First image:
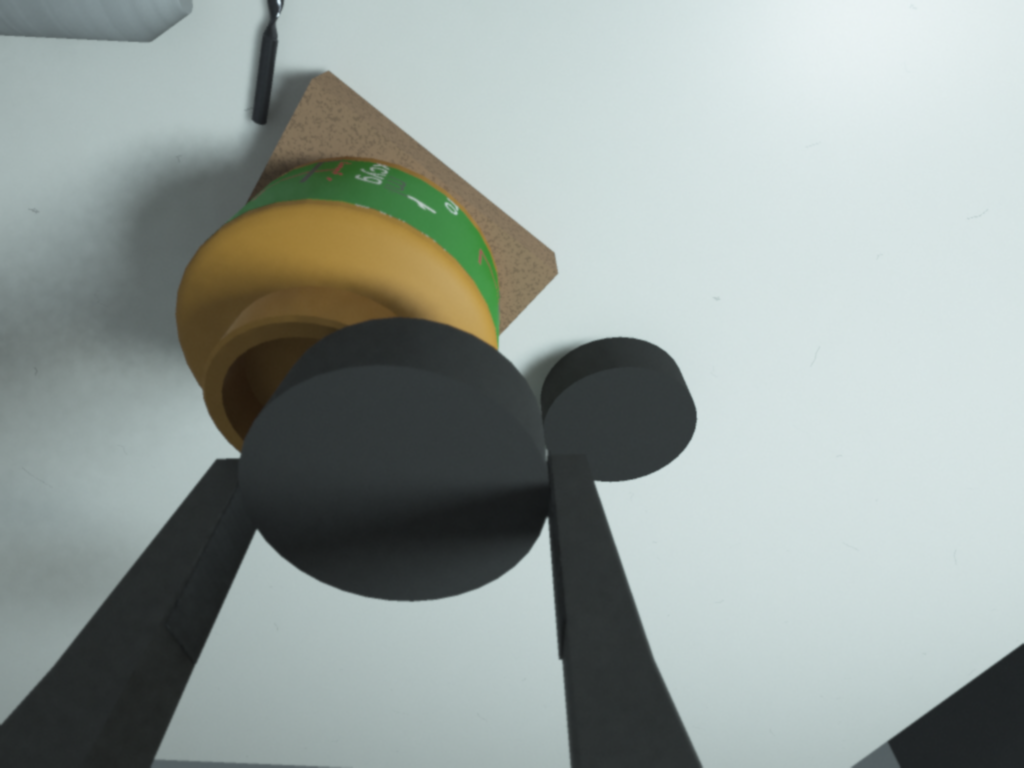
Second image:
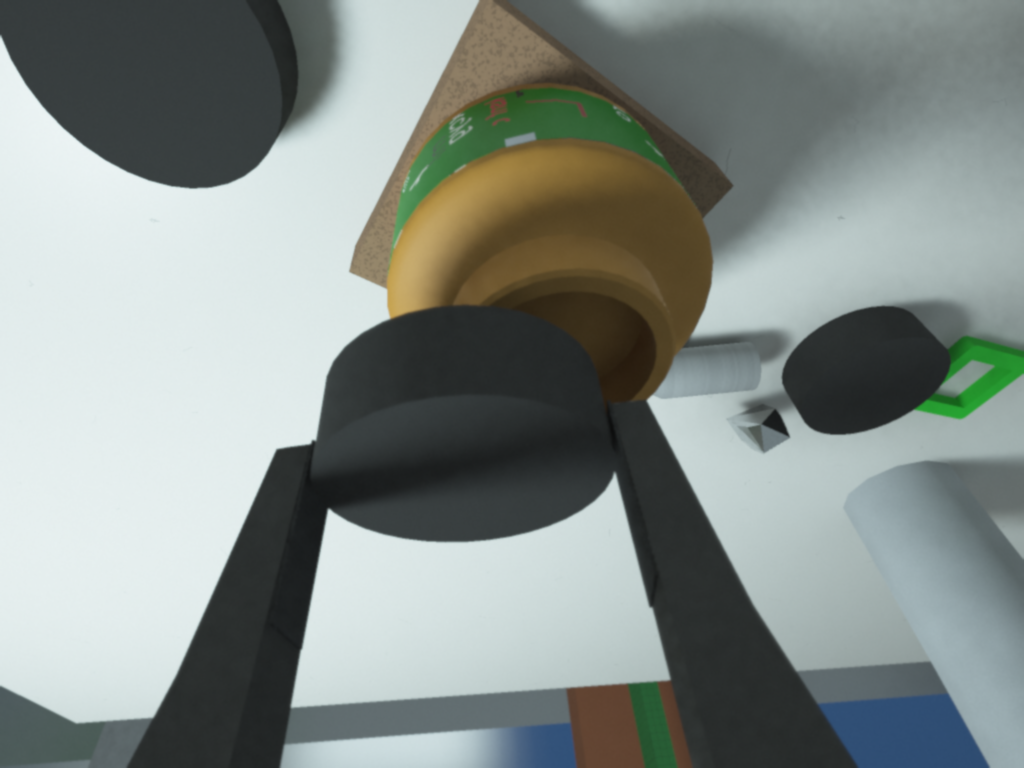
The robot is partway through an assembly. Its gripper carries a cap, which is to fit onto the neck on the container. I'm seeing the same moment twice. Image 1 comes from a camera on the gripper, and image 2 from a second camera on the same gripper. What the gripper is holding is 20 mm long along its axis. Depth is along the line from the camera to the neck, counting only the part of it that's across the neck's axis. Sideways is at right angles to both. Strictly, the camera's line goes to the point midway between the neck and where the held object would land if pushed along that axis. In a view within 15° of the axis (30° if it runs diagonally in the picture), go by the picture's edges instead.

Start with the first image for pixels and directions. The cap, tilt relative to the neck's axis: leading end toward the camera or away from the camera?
away

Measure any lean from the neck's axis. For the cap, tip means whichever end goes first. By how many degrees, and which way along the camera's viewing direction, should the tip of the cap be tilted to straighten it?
6° toward the camera

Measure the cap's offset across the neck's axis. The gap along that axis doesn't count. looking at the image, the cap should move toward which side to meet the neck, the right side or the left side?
the left side

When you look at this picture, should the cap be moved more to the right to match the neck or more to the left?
left

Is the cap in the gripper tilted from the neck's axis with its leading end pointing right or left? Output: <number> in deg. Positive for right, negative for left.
+2

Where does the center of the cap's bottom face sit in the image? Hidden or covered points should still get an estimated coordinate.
(412, 437)

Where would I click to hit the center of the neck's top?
(318, 415)

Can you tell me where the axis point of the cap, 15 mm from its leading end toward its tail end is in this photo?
(401, 481)

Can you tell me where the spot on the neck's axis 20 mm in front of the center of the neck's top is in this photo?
(291, 478)

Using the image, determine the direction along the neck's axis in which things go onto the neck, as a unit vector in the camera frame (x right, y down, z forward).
[-0.01, -0.60, 0.80]

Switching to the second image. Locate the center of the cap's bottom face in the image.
(464, 401)

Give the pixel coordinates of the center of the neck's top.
(563, 368)

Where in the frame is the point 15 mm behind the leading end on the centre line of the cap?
(466, 460)

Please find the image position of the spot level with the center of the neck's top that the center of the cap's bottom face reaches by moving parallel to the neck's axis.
(464, 378)

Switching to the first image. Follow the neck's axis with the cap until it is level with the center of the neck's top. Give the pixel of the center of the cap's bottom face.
(416, 417)
